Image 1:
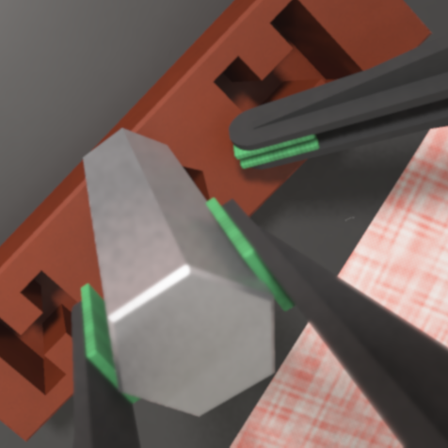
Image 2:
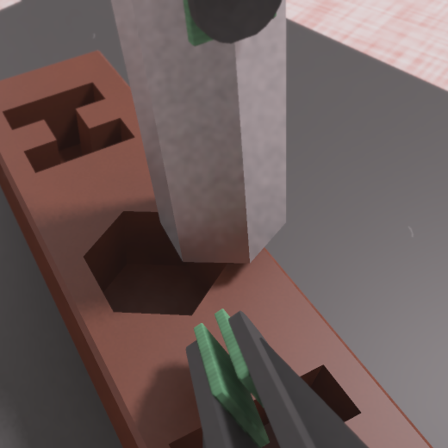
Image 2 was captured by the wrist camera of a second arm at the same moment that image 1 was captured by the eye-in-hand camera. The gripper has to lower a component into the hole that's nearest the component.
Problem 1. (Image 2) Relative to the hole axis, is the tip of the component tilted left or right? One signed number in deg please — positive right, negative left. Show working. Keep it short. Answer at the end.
Tip at (221, 224)
30 mm back along its center line: (210, 134)
If it were straight, that would be at (234, 141)
The difference has a component of 23.7 px left
At about 4.35 px/mm, that's 23.7 / 4.35 = 5.4 mm
Its tail end leans asin(5.4 / 30) = 10° that way, so its tip points right
Answer: +10
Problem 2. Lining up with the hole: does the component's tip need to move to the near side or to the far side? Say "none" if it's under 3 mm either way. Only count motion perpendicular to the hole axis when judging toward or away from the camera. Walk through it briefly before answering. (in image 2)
Image 2: tip at (221, 224), hole at (154, 259)
Image 1: tip at (127, 173), hole at (164, 209)
Let g be the gap along the axis, d the offset away from image 2's camera, and s the offset to the right in image 2
s ≈ 17.1 mm
In image 2 it looks 9.6 mm out along the axis: 0.59 g + 0.8 d - 0.08 s = 9.6
In image 1 it looks -18.1 mm out along the axis: 0.35 g - 0.57 d - 0.75 s = -18.1
Solving: g = 3.3 mm, d = 11.3 mm
Answer: near side
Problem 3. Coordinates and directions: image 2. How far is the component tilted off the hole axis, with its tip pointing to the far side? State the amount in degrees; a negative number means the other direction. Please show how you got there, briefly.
If it were straight, the component would be seen about 40° from end-on
It's seen about 46° from end-on
Its tail end leans 46 - 40 = 6° to the far side, so its tip points to the near side
Answer: -6
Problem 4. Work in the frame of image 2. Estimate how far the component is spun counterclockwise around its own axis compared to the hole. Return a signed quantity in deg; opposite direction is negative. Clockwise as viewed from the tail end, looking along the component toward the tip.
-7
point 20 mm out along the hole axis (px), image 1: (181, 223)
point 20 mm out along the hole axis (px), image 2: (155, 210)
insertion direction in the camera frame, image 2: [0.06, 0.63, 0.78]
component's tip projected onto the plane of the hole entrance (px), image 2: (220, 232)
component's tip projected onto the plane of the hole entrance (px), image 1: (125, 171)
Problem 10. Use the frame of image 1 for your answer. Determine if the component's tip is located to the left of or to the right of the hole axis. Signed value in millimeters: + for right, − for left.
-14.8
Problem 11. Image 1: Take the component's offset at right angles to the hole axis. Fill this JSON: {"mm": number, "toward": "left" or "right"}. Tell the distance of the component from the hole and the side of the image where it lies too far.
{"mm": 14.8, "toward": "left"}
